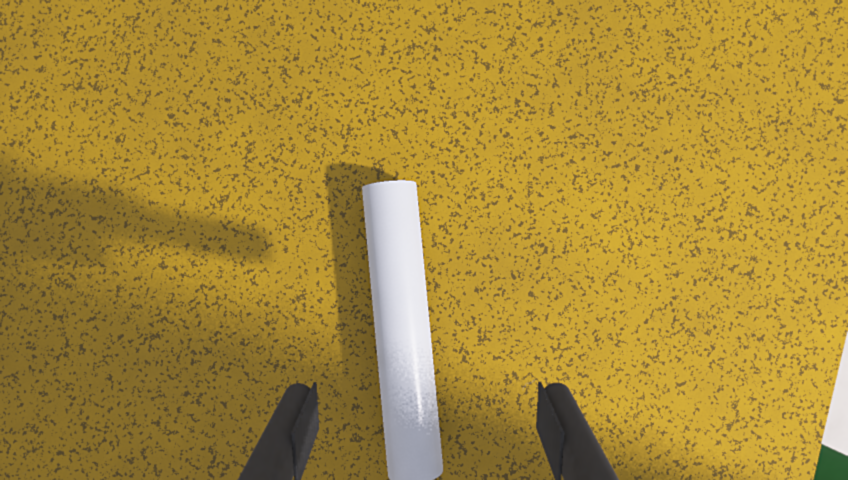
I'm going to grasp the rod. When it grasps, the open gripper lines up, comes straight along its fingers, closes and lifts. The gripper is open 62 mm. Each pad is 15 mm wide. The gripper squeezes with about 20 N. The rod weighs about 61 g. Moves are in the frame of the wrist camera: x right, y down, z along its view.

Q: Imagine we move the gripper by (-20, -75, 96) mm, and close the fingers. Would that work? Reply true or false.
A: true

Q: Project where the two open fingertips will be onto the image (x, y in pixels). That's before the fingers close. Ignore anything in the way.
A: (318, 181) and (448, 180)
